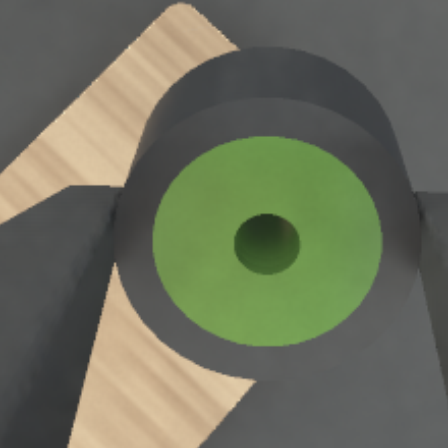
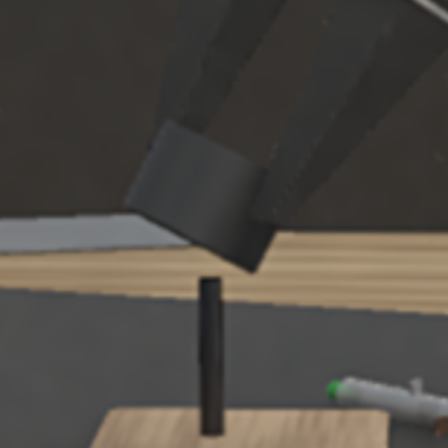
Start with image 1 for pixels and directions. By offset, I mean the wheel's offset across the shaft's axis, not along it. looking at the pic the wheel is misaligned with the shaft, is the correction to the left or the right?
to the left

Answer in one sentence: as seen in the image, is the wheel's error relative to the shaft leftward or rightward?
Its error is rightward.

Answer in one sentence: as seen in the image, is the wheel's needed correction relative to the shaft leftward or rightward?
Its needed correction is leftward.

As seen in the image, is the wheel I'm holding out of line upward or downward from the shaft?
upward

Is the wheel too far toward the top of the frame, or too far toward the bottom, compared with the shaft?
Too far toward the top

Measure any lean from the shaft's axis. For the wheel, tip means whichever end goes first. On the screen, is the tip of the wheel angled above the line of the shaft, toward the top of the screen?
Yes

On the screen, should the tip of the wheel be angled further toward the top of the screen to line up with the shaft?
No

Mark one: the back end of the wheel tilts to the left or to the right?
left

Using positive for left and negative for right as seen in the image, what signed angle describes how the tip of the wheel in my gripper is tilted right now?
-9°
